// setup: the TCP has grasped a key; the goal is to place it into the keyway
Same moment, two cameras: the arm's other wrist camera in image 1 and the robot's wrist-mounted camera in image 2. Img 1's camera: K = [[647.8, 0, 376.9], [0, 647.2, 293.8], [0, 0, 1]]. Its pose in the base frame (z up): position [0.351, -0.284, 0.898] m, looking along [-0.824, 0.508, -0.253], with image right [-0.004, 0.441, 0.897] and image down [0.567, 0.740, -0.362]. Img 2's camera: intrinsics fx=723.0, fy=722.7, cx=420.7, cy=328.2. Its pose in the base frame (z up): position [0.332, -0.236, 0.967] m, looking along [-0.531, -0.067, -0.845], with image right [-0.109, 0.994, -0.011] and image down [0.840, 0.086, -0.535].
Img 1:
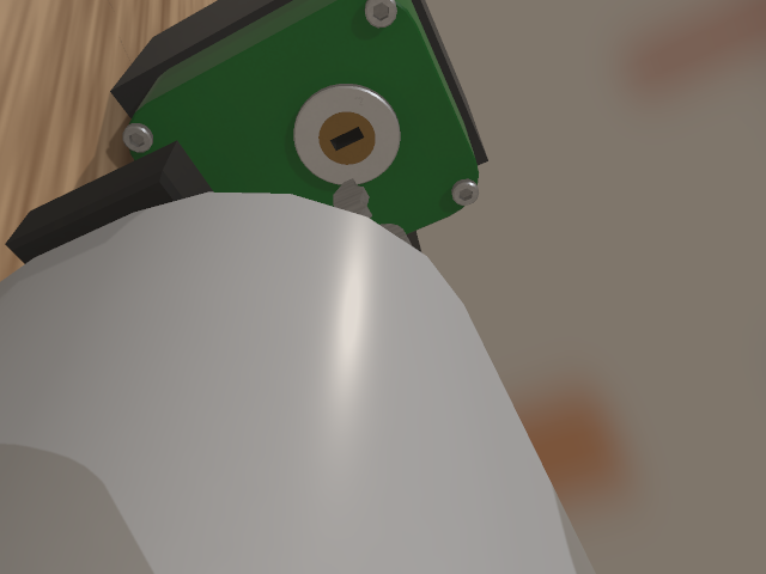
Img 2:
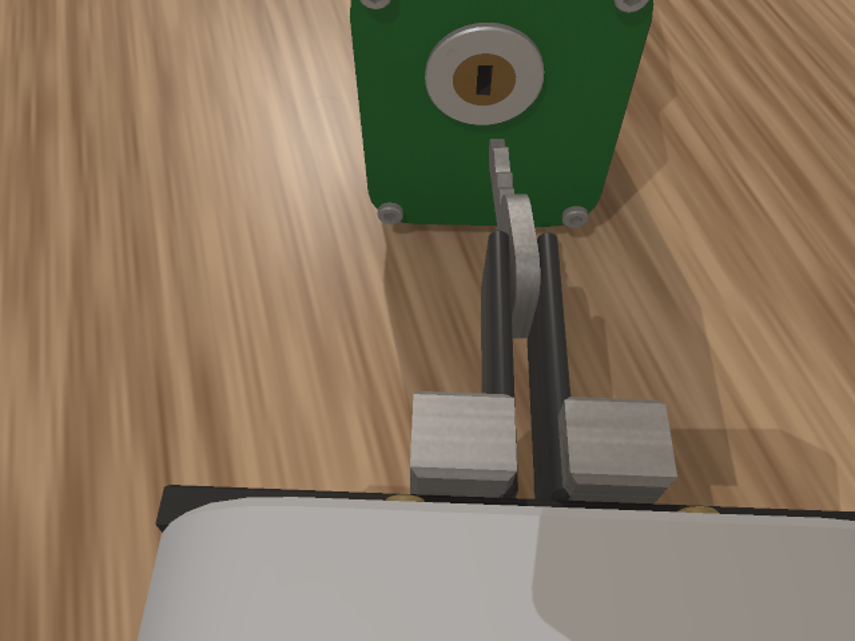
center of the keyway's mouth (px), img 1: [347, 138]
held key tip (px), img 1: [351, 185]
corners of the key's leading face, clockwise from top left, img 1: [343, 182], [353, 178], [358, 188], [349, 191]
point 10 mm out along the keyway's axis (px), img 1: [346, 158]
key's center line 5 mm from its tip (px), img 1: [352, 198]
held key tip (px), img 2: [496, 143]
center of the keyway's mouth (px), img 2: [484, 80]
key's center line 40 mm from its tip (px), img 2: [521, 313]
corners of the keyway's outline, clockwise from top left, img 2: [477, 65], [492, 65], [490, 95], [475, 94]
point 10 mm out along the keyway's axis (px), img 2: [484, 113]
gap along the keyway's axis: 18.5 mm
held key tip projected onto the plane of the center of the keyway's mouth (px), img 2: [494, 80]
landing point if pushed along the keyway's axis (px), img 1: [351, 146]
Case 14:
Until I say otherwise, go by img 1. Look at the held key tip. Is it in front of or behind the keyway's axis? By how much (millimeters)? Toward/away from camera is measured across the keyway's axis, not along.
behind, 1.9 mm
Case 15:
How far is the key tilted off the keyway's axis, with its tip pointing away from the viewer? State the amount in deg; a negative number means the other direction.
-4
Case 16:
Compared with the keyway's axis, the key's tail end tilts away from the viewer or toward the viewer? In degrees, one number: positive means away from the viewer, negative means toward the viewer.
+4
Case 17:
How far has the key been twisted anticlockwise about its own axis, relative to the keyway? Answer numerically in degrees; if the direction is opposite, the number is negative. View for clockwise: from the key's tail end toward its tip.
-1
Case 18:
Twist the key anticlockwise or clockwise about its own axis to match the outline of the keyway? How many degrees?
anticlockwise, 1 degree
